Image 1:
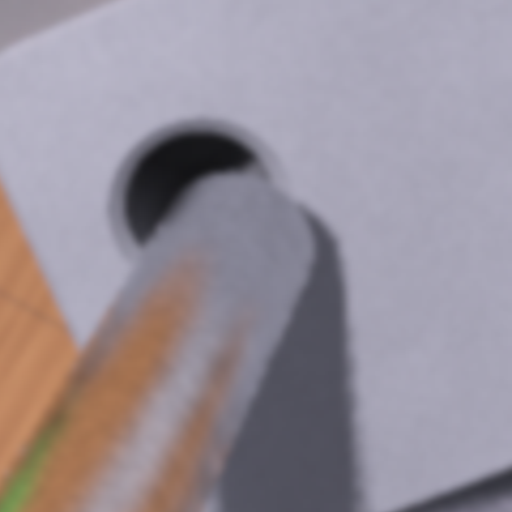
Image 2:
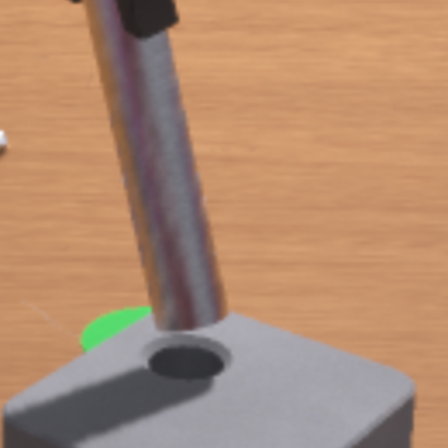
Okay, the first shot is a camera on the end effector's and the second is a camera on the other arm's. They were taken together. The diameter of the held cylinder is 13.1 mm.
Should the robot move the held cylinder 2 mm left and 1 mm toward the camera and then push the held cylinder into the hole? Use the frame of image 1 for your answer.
Not yet. Tilt the held cylinder's back end 18 deg right, pivoting on its tip. Then make that move, and guide it straight in.
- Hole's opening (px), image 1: (199, 207)
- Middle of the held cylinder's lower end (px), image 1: (237, 245)
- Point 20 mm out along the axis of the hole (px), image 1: (219, 287)
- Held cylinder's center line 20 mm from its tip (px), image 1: (181, 349)
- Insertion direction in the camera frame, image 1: [0.00, -0.39, 0.92]
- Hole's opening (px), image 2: (186, 356)
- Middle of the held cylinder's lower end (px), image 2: (192, 320)
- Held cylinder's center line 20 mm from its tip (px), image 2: (168, 209)
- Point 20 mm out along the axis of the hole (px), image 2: (188, 254)
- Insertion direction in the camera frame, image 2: [0.01, 0.94, 0.33]
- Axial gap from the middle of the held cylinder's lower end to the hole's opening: 9 mm
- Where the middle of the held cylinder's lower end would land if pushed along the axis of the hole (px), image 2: (191, 363)
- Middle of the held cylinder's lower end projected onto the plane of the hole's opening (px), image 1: (228, 212)
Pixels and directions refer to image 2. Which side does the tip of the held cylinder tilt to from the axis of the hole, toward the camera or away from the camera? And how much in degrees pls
12 deg toward
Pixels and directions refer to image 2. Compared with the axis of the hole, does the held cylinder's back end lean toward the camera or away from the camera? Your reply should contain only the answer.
Away
